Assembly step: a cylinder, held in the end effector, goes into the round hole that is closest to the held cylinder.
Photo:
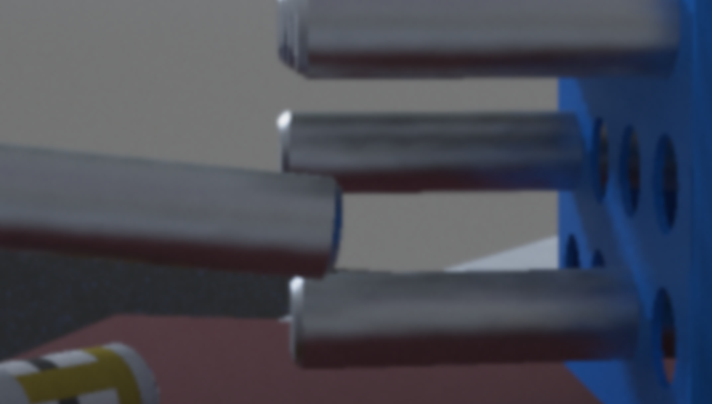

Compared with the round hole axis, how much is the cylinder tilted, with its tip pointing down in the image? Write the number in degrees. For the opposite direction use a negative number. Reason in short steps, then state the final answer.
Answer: Tip at (336, 229)
50 mm back along its center line: (80, 204)
If it were straight, that would be at (79, 234)
The difference has a component of 29.6 px up in the image
At about 5.14 px/mm, that's 29.6 / 5.14 = 5.8 mm
Its back end leans asin(5.8 / 50) = 7° that way, so its tip points down in the image
=> 7
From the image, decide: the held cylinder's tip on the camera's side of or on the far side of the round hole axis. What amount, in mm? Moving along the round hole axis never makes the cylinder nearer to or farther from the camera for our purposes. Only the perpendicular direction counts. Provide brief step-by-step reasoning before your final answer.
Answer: Tip at (336, 229), round hole at (665, 184)
Gap along the axis ≈ 66.6 mm
Pushed straight in, it lands at (660, 224)
Its miss has a component of 5.6 px away from the camera
Scale that way ≈ 1.19 px/mm
Offset = 5.6 / 1.19 = 4.7 mm
=> 4.7 mm to the far side
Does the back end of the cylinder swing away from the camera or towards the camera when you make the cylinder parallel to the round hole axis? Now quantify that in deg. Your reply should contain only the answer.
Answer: 4° away
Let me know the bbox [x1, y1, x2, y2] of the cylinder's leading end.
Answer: [329, 188, 343, 271]
